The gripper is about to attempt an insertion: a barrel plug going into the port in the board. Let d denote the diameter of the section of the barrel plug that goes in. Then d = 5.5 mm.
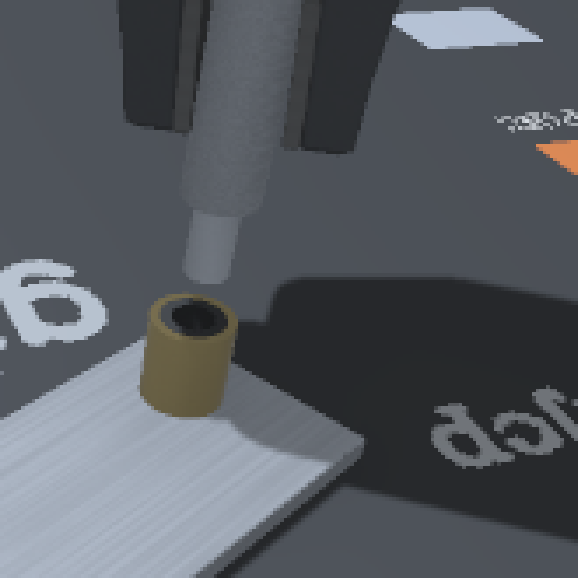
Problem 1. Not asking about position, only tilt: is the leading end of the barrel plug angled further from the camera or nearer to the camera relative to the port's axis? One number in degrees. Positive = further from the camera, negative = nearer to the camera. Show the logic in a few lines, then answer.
If it were straight, the barrel plug would be seen about 59° from end-on
It's seen about 58° from end-on
Its upper end leans 59 - 58 = 1° nearer to the camera, so its leading end points further from the camera
Answer: 1
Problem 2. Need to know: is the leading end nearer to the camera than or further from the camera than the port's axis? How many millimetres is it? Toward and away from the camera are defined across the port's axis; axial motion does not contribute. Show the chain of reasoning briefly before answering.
Leading end at (204, 277), port at (193, 317)
Gap along the axis ≈ 9.0 mm
Pushed straight in, it lands at (194, 338)
Its miss has a component of 20.2 px nearer to the camera
Scale that way ≈ 4.45 px/mm
Offset = 20.2 / 4.45 = 4.5 mm
Answer: nearer, 4.5 mm
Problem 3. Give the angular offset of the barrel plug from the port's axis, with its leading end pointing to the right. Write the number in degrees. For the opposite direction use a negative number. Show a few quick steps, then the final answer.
Leading end at (204, 277)
30 mm back along its center line: (252, 36)
If it were straight, that would be at (246, 33)
The difference has a component of 6.3 px to the right
At about 9.7 px/mm, that's 6.3 / 9.7 = 0.6 mm
Its upper end leans asin(0.6 / 30) = 1° that way, so its leading end points to the left
Answer: -1
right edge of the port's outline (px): (216, 321)
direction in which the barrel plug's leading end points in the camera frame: [-0.08, 0.79, 0.61]
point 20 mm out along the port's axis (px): (217, 177)
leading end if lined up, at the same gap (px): (203, 257)
